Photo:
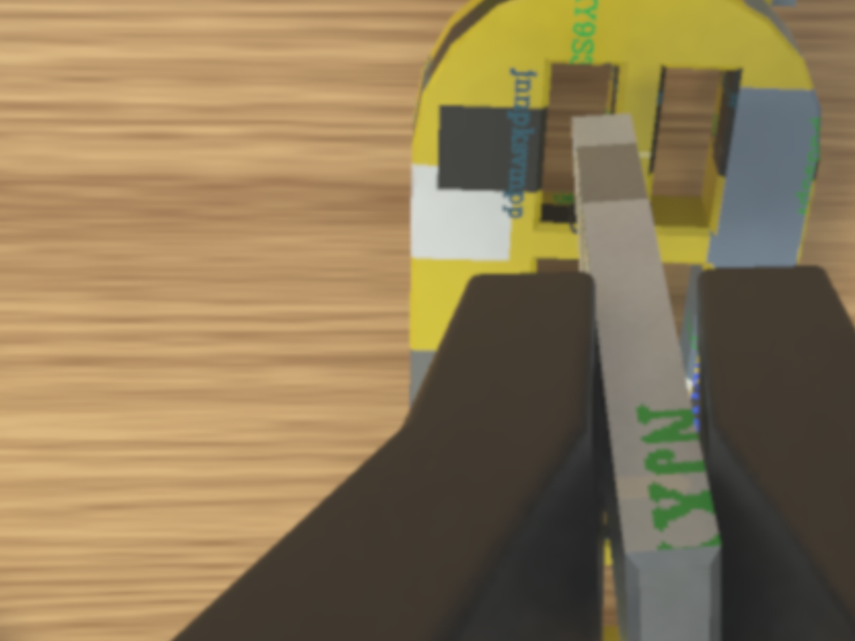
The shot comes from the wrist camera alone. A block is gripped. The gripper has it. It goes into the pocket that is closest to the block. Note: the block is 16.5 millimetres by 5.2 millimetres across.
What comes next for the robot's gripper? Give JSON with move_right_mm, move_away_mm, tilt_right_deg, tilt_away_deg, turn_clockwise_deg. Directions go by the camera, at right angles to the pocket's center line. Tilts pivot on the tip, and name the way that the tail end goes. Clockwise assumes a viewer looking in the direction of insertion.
{"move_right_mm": -1.7, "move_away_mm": 0.8, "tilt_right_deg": 0, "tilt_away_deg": 4, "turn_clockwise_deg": 7}

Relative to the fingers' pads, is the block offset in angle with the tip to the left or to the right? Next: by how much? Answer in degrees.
Left, 4.8°
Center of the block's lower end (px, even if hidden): [604, 195]
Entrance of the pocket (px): [578, 150]
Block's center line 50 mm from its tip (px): [662, 581]
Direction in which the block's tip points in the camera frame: [-0.06, -0.52, 0.85]
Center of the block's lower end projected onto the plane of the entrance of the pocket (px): [595, 140]
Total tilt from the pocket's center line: 3.7°
